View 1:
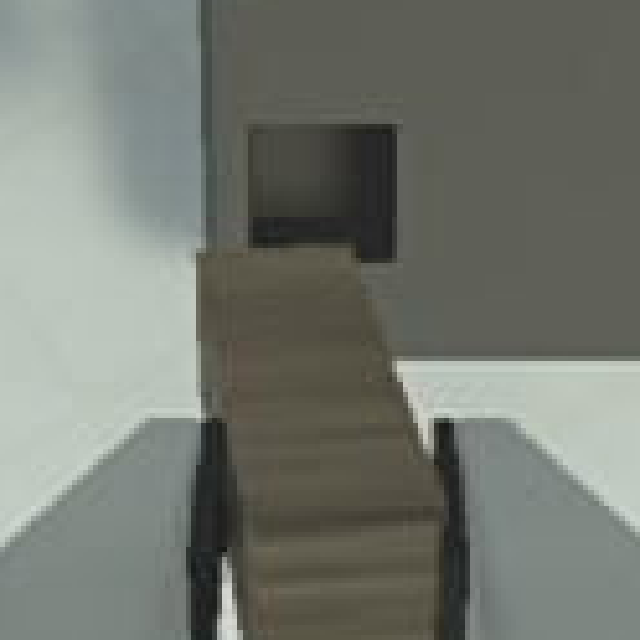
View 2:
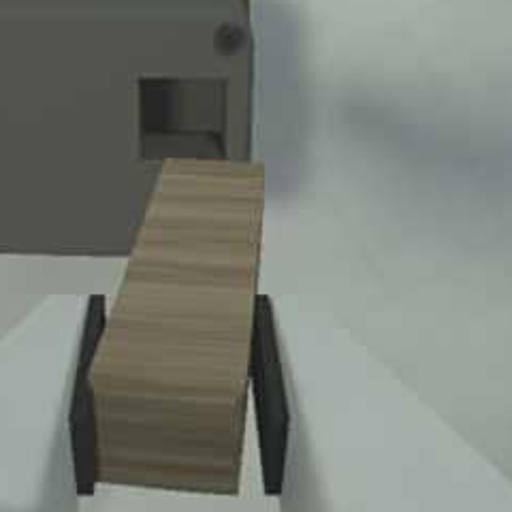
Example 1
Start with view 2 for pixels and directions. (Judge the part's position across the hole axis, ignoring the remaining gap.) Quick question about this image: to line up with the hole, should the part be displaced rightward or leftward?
It should be displaced leftward.
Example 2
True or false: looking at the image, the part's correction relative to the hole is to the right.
False
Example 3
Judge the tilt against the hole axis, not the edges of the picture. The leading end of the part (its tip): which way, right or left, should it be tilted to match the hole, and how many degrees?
Left, 8°
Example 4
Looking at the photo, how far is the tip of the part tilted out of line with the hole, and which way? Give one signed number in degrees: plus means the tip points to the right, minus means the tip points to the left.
8°
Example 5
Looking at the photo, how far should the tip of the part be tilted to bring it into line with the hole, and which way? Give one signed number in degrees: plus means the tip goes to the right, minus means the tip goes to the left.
-8°
